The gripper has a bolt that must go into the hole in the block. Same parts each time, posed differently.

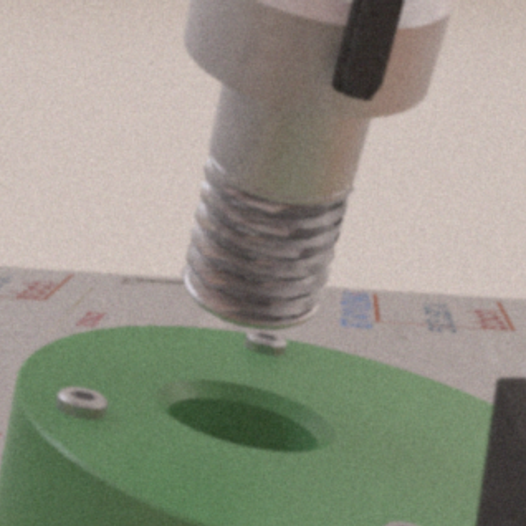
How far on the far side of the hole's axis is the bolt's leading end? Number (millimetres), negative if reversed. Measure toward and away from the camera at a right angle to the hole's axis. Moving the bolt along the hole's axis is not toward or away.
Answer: 9.9
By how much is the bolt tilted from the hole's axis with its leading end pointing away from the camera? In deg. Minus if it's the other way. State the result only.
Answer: 17
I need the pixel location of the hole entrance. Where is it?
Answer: [245, 414]
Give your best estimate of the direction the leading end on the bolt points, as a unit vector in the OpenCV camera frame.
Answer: [-0.17, 0.76, 0.63]

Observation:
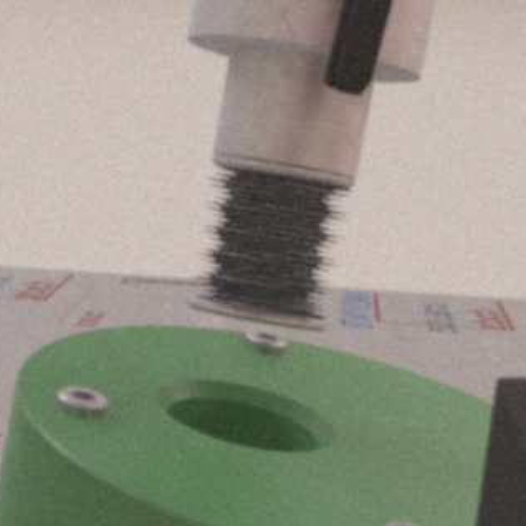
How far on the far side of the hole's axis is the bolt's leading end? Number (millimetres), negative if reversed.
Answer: 4.3
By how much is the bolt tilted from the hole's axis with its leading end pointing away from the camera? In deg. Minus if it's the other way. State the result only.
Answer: -12
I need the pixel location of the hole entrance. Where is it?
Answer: [245, 414]
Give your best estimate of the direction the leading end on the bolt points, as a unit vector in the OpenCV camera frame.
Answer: [-0.17, 0.97, 0.17]

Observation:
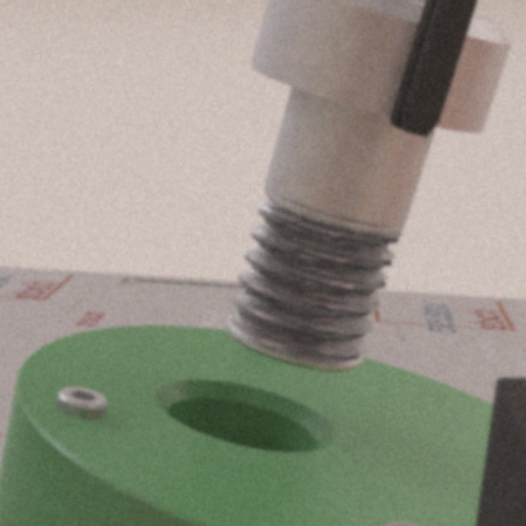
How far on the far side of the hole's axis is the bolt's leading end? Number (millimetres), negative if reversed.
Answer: 5.9
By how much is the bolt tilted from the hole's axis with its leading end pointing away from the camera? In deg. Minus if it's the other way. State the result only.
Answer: -1
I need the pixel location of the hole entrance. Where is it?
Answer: [245, 414]
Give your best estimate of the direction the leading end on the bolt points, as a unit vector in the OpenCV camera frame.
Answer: [-0.25, 0.90, 0.36]
